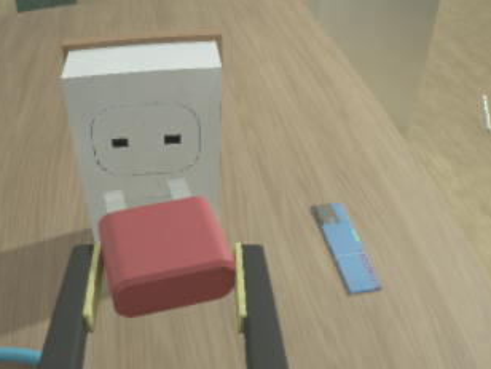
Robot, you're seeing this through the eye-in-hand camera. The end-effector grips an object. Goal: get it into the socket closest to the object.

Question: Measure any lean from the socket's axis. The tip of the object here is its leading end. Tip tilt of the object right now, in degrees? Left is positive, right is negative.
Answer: +11.3°

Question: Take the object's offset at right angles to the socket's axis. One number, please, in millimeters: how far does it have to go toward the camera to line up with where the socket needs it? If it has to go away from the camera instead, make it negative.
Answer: -10.3 mm

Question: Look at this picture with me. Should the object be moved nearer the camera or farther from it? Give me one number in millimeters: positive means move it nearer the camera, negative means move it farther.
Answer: -10.3 mm
